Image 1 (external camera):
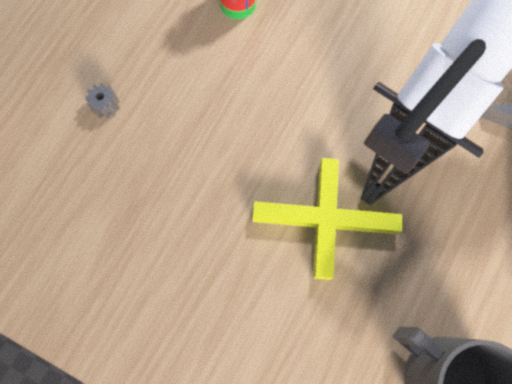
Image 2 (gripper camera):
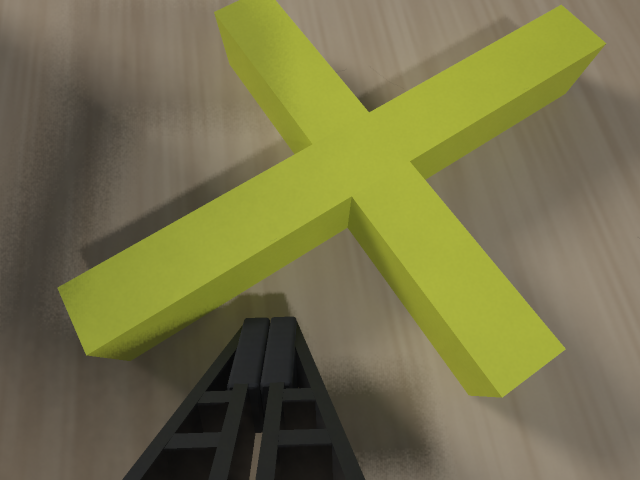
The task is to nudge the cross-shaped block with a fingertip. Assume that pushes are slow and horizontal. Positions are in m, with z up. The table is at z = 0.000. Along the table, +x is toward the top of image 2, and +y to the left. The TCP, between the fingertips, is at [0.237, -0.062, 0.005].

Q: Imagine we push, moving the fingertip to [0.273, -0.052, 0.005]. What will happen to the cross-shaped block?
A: It slides, and turns clockwise by about 20° (seen from above).
